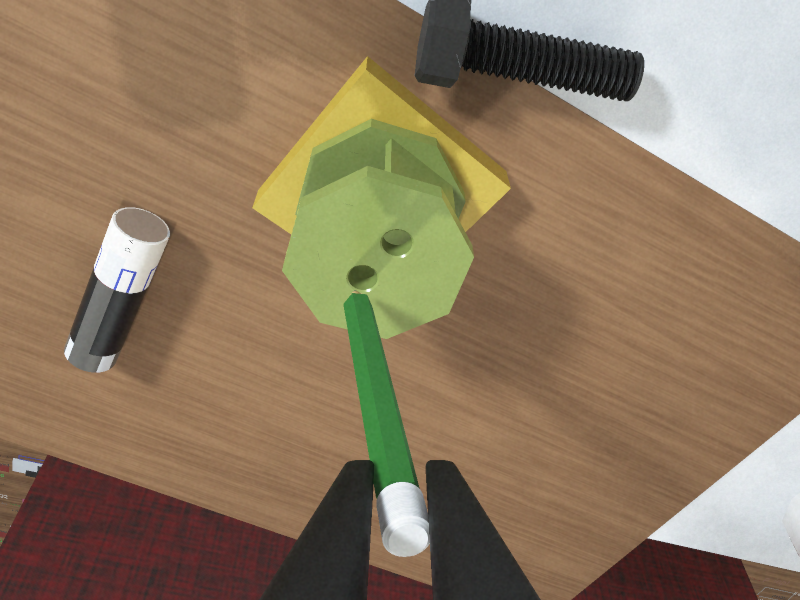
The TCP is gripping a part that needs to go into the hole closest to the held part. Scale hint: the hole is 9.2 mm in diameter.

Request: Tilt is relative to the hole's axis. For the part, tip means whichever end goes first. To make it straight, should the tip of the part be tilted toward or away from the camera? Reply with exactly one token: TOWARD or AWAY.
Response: TOWARD

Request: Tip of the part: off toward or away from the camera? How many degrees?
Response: Away, 14°

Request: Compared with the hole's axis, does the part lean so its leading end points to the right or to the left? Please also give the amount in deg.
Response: Left, 6 deg

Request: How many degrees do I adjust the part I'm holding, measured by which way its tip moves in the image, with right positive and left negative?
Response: 6°

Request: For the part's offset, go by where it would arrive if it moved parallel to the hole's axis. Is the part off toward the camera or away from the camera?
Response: away from the camera

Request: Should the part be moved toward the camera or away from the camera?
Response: toward the camera
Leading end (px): (354, 291)
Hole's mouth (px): (362, 278)
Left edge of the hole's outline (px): (347, 277)
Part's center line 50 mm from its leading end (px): (371, 368)

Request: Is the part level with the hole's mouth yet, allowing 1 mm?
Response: No
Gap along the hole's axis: 6.2 mm
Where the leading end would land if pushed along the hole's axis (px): (355, 280)
